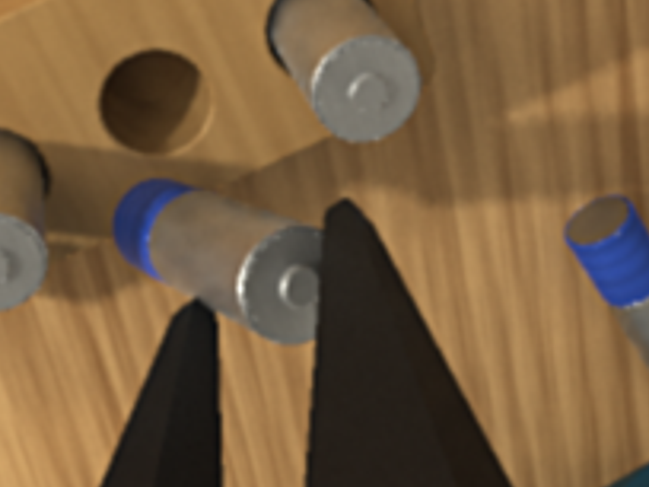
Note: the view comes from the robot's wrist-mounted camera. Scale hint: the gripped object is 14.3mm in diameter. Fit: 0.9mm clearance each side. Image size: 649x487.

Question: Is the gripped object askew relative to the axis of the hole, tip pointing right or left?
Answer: Left
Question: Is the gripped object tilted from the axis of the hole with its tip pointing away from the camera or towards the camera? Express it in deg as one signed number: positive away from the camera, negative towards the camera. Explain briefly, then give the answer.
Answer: Tip at (157, 224)
50 mm back along its center line: (297, 286)
If it were straight, that would be at (202, 409)
The difference has a component of 78.6 px towards the camera
At about 7.3 px/mm, that's 78.6 / 7.3 = 10.8 mm
Its back end leans asin(10.8 / 50) = 12° that way, so its tip points away from the camera
=> +12
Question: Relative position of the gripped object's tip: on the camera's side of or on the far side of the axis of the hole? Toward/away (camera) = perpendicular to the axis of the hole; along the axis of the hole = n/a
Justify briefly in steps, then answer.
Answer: Tip at (157, 224), hole at (156, 104)
Gap along the axis ≈ 2.4 mm
Pushed straight in, it lands at (155, 217)
Its miss has a component of 109.5 px away from the camera
Scale that way ≈ 6.2 px/mm
Offset = 109.5 / 6.2 = 17.7 mm
=> Far side
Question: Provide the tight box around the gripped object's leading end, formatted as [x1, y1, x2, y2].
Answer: [112, 178, 201, 271]
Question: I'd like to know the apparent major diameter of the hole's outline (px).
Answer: 111 px
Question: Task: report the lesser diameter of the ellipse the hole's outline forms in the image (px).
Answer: 104 px
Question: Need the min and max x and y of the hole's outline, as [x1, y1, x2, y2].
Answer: [100, 51, 211, 156]
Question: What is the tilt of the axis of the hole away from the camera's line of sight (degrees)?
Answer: 21°
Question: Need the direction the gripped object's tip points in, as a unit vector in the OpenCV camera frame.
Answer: [-0.41, -0.17, 0.90]
